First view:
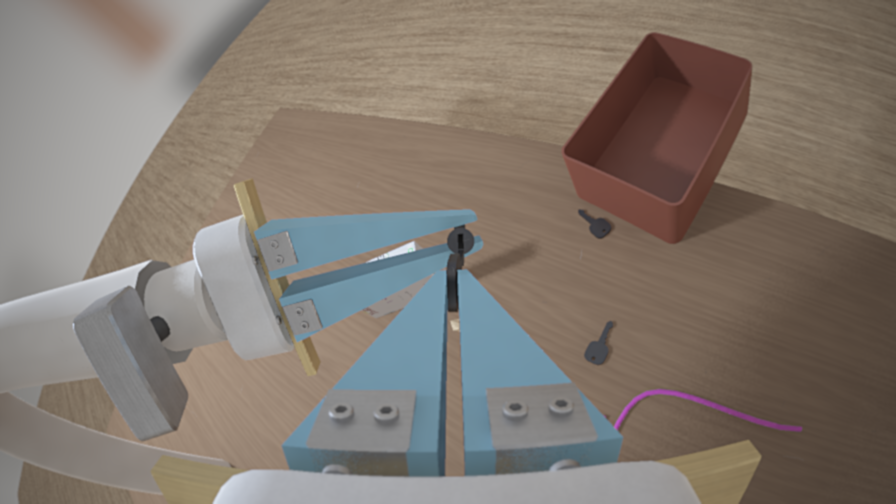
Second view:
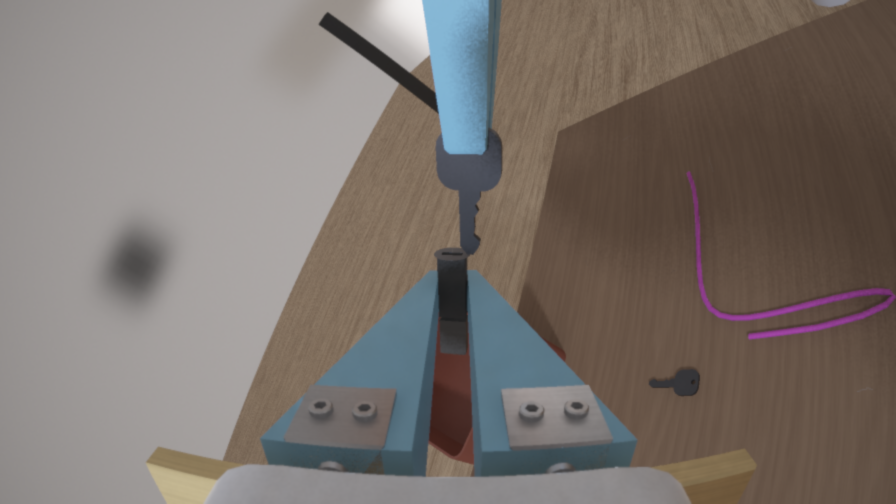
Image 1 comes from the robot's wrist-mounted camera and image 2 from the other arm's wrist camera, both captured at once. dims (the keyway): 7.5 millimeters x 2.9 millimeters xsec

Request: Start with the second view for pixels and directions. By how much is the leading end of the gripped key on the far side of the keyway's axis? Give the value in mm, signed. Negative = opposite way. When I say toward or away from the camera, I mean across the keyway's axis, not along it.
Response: -1.0

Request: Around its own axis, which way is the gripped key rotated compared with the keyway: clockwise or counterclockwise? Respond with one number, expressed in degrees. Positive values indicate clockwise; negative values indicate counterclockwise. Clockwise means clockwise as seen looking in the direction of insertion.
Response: 2

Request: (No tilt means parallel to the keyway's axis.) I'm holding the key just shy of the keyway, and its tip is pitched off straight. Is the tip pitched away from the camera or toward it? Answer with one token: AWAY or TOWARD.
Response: AWAY

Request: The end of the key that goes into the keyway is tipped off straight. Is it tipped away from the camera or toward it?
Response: away
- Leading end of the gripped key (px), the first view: (461, 255)
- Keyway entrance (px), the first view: (460, 241)
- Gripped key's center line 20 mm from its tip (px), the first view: (457, 270)
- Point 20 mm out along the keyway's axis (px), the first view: (461, 253)
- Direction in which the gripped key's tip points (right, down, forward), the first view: [0.12, -0.31, 0.94]
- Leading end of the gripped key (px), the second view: (470, 253)
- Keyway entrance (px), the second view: (452, 253)
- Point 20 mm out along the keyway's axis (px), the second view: (450, 199)
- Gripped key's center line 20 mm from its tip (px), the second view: (470, 199)
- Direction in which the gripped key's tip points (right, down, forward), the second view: [0.04, 0.89, 0.46]
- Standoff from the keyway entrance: 0.6 mm
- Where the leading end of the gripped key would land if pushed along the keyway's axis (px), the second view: (470, 254)
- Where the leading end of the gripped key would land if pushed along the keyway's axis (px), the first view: (461, 254)
